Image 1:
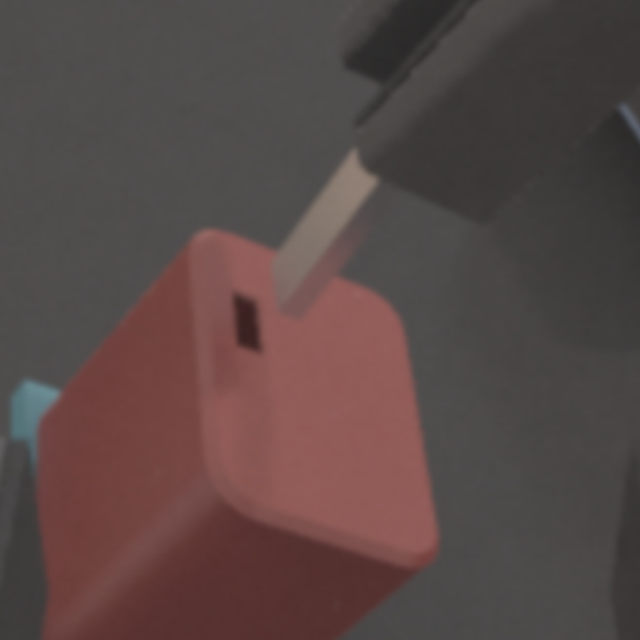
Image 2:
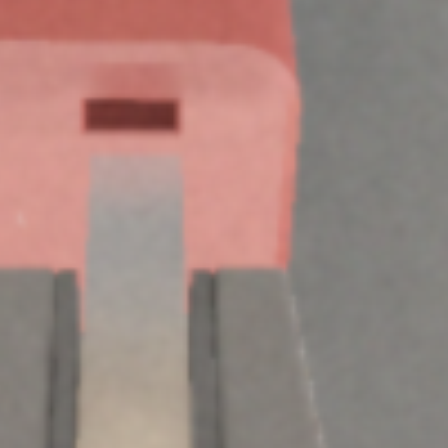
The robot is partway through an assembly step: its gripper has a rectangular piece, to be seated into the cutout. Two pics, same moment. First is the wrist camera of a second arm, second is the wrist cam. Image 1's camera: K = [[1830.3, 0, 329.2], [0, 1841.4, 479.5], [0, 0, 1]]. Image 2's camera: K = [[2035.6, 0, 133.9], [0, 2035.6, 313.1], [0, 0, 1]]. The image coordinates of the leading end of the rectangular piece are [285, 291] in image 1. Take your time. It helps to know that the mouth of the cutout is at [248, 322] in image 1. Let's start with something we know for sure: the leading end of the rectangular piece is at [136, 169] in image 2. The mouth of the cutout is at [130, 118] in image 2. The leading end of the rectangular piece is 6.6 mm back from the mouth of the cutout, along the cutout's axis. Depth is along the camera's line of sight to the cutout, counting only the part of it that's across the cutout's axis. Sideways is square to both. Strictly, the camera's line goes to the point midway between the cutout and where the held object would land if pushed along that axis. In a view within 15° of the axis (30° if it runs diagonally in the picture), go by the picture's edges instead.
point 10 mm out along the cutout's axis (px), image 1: [292, 275]
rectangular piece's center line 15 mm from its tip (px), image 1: [344, 214]
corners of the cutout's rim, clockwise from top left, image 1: [234, 291], [258, 300], [263, 353], [239, 343]
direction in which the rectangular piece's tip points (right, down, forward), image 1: [-0.49, 0.55, 0.68]
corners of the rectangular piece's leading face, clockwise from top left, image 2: [90, 153], [181, 153], [181, 185], [90, 185]
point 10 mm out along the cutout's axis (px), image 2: [129, 178]
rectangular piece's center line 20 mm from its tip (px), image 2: [135, 285]
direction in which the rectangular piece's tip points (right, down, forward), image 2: [0.00, -0.55, 0.83]
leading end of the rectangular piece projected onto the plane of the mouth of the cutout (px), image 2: [136, 129]
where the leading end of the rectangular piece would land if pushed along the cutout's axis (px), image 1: [257, 322]
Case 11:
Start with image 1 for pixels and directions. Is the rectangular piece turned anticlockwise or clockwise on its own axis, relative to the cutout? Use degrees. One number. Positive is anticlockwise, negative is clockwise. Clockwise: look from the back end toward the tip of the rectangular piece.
1
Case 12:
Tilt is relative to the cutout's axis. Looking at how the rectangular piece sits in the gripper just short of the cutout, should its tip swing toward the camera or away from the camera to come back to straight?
Its tip should swing 3° toward the camera.
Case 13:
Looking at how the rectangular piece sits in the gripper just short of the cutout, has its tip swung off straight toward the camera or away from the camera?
Its tip has swung 3° away from the camera.
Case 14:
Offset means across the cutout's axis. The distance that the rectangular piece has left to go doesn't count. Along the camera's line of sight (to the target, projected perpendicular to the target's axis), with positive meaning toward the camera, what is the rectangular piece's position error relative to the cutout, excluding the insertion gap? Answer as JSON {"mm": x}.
{"mm": -1.2}
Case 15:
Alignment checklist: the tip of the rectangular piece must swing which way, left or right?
left
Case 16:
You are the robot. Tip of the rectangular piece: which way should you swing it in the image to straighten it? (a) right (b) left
b
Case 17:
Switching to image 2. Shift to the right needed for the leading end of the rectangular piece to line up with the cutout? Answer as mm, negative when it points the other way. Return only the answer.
-0.6
